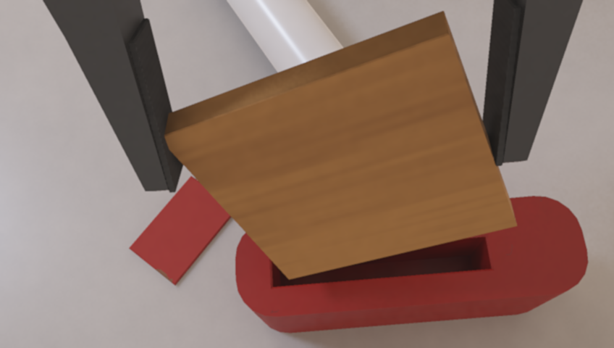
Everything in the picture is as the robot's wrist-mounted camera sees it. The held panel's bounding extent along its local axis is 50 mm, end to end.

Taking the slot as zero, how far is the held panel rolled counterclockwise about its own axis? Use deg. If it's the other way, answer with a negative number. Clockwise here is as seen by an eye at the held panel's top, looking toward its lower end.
-0.5
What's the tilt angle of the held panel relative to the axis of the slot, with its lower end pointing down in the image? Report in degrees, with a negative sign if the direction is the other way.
19.0
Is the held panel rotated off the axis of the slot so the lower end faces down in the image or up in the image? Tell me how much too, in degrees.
19.0° down
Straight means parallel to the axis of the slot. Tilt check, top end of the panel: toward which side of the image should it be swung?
Right
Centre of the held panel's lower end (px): (394, 243)
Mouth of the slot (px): (379, 261)
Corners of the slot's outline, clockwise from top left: (271, 254), (485, 236), (492, 268), (272, 286)
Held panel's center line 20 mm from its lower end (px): (360, 188)
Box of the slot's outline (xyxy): [271, 236, 492, 286]
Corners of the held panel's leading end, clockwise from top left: (290, 257), (511, 202), (517, 226), (289, 279)
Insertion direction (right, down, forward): [0.06, 0.37, 0.93]
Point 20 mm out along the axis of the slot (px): (384, 239)
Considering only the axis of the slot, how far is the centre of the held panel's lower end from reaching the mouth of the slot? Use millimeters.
Unclear from nearly end-on: about 14 to 30 mm. A side view would settle it.
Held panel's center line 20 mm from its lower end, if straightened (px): (402, 215)
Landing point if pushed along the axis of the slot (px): (389, 260)
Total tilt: 30.0°
